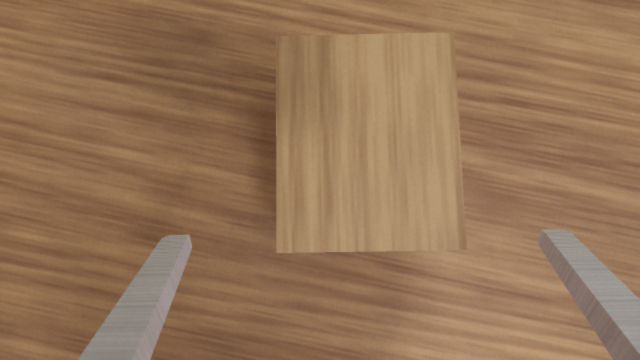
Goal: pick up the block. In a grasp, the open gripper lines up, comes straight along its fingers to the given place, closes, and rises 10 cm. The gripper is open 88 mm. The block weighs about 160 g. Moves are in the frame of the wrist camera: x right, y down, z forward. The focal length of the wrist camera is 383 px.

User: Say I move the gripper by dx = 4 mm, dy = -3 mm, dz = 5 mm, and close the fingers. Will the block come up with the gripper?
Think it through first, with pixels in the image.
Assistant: Open fingertips: [210, 225] and [543, 220]
Their height above the table: 84 mm
Way in: clear.
Between the pads: nothing. They close 11 mm short of it.
Answer: No
